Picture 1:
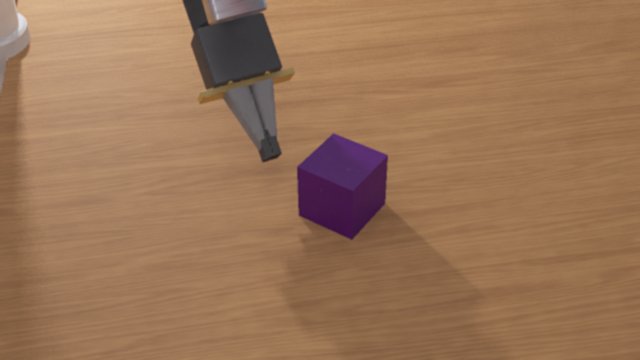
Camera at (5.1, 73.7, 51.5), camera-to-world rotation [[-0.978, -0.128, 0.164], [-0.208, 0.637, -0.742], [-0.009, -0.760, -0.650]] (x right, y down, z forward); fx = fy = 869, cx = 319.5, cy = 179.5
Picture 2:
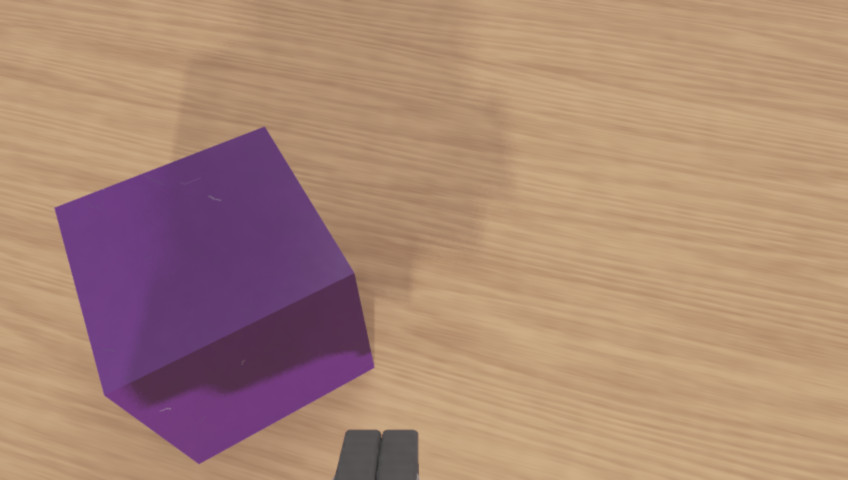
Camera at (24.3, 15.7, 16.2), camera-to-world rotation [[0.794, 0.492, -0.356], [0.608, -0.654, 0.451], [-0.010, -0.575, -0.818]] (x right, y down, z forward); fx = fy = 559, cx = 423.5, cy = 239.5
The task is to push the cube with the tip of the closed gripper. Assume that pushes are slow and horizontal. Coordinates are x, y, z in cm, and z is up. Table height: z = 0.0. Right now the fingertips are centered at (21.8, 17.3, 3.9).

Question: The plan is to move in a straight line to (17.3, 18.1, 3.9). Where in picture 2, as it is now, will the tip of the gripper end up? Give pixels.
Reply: (261, 321)

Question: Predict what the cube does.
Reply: It slides along with almost no turn.

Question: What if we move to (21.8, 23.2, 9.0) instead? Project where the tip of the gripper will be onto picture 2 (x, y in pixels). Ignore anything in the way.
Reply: (568, 130)

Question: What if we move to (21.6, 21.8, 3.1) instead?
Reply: (487, 325)

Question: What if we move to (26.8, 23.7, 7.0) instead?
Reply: (803, 307)
